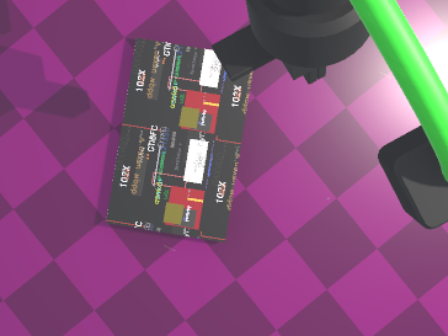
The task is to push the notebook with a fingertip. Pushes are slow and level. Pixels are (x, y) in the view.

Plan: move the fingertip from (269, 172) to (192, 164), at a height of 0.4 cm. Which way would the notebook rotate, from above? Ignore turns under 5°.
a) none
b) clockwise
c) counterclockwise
b
